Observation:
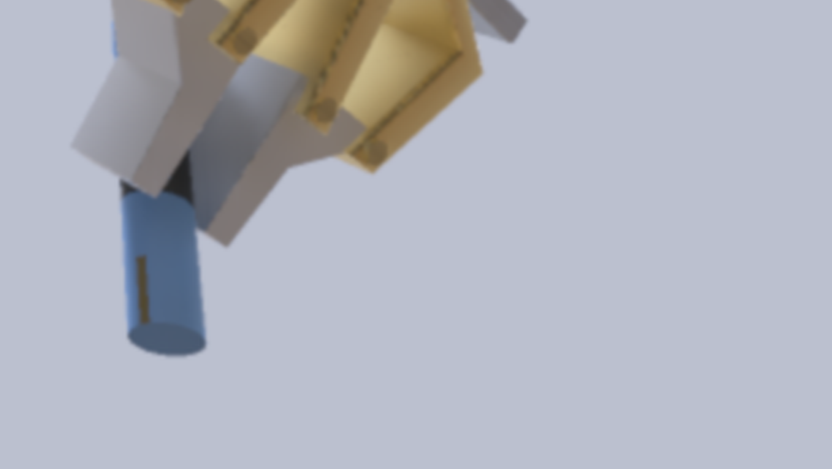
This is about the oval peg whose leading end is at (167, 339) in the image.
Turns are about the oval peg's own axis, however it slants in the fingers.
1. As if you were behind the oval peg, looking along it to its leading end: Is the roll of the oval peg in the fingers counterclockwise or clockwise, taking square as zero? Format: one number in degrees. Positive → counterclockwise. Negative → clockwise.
-24

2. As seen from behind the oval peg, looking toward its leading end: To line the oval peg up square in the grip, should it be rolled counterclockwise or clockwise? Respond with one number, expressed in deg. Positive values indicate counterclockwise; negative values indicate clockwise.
24
